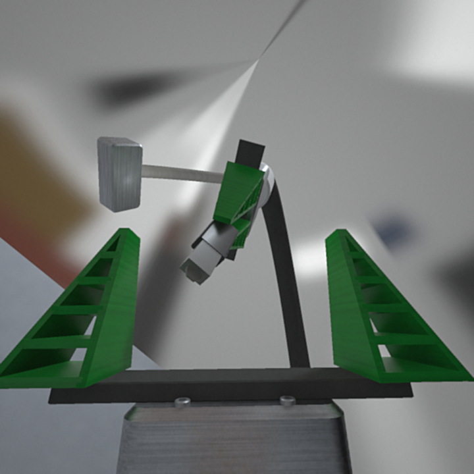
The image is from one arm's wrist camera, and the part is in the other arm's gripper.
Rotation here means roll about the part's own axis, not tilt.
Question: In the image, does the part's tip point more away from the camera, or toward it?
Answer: toward
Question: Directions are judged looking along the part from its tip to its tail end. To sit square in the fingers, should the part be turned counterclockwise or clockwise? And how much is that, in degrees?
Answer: counterclockwise, 28°
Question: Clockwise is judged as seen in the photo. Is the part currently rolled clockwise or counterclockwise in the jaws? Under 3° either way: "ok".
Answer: clockwise
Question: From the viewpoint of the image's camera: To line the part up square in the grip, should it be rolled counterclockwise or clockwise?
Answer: counterclockwise
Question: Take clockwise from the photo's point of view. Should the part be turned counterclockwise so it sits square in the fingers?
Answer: yes
